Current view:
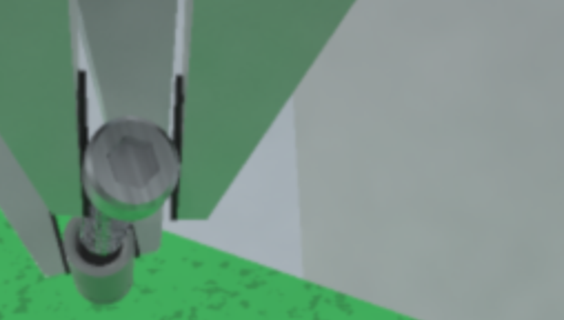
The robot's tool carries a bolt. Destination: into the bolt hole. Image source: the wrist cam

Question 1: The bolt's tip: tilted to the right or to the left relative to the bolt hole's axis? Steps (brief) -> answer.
Tip at (101, 232)
30 mm back along its center line: (119, 193)
If it were straight, that would be at (96, 187)
The difference has a component of 23.1 px to the right
At about 6.87 px/mm, that's 23.1 / 6.87 = 3.4 mm
Its rear end leans asin(3.4 / 30) = 7° that way, so its tip points to the left
So: left
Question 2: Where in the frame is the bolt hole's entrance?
(98, 241)
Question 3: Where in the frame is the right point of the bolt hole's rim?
(123, 241)
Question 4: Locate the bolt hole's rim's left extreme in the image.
(74, 240)
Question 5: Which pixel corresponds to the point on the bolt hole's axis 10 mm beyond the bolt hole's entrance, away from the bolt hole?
(97, 229)
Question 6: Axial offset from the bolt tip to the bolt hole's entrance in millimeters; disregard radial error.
Hard to tell when looking along the axis: roughly 0 to 18 mm. A look from the side would settle it.
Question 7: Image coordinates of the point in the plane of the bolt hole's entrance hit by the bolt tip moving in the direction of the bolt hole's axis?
(103, 246)
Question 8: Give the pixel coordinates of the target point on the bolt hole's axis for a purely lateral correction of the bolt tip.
(96, 226)
